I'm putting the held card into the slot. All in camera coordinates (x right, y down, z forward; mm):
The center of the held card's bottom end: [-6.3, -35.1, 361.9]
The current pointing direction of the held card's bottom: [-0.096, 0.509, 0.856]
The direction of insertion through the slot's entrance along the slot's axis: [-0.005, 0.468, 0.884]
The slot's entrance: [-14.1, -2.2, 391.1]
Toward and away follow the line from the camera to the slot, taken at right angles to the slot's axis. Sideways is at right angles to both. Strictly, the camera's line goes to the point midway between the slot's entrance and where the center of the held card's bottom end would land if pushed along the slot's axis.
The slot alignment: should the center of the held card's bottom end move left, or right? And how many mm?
8 mm left

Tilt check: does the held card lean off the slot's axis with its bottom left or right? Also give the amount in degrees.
5° left

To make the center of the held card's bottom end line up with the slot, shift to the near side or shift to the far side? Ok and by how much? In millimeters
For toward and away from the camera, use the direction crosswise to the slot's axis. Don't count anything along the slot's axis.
15 mm to the near side

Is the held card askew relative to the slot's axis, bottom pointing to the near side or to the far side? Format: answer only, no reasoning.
near side
